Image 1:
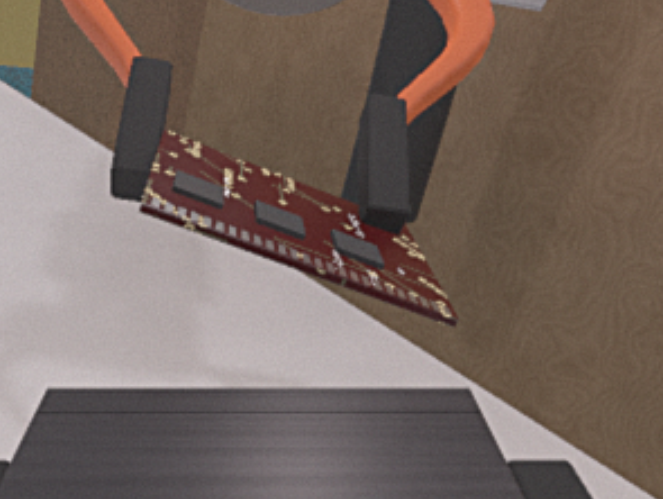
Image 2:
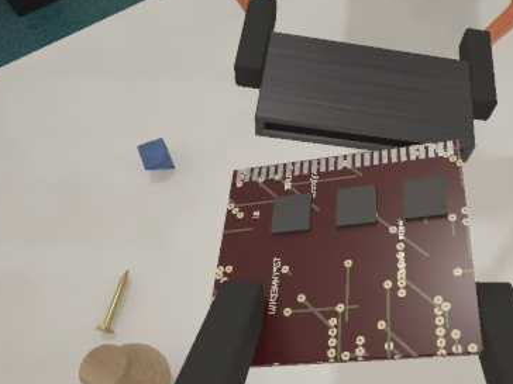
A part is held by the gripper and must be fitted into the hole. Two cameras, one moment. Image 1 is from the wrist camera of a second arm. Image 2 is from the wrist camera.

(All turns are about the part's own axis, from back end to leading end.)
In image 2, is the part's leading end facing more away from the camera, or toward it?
away

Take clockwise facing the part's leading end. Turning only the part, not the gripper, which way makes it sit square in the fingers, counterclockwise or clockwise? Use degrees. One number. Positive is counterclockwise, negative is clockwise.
13
